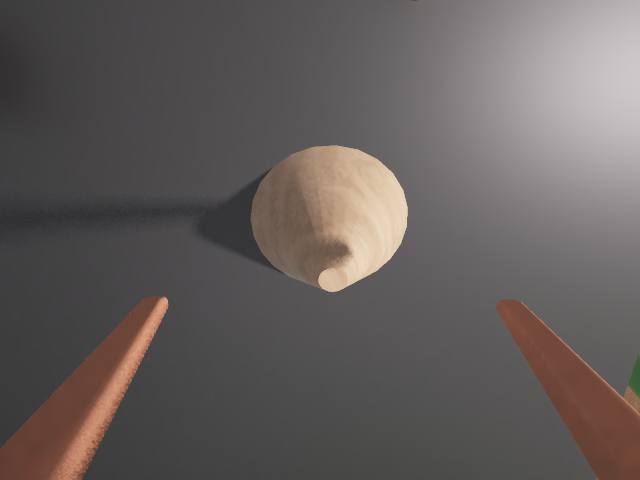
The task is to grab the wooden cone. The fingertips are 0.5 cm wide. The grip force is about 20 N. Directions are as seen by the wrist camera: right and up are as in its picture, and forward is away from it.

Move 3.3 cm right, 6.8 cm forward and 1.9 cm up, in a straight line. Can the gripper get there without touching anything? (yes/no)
no

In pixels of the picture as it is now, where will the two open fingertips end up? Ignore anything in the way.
[294, 237] and [499, 240]

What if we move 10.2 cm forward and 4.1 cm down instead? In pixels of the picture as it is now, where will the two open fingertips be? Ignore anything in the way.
[240, 344] and [413, 346]

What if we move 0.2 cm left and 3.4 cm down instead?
[160, 417] and [489, 418]

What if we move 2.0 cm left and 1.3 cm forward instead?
[122, 295] and [418, 298]
